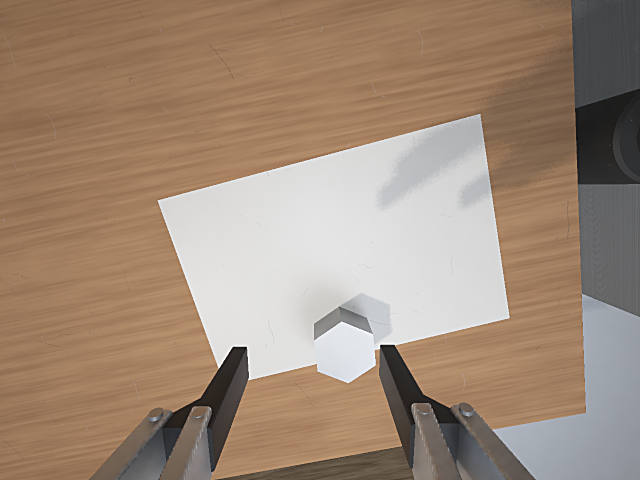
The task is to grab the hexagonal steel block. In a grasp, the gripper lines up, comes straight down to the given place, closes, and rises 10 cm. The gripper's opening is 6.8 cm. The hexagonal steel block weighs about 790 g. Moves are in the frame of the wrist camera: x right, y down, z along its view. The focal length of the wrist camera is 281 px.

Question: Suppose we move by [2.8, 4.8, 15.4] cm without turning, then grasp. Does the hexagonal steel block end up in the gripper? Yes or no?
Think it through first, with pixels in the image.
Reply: Open fingertips: [311, 344] and [375, 343]
Their height above the table: 1.2 cm
Way in: clear.
The fingers overlap it by 2.3 cm from their tips.
Width at the pads: 5.9 cm
Once gripped, the pads press on it about 5° from head-on.
Weight: about 790 g
Center of mass: [343, 343], 0.5 cm horizontally from the middle of where it's gripped
The pads can hold that.
Answer: Yes

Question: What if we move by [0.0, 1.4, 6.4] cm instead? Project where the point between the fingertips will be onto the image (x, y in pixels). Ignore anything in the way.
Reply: [315, 343]

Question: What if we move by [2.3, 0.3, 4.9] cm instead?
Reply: [348, 335]

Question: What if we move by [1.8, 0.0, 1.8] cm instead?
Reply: [345, 348]

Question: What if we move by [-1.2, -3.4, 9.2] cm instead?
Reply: [301, 274]
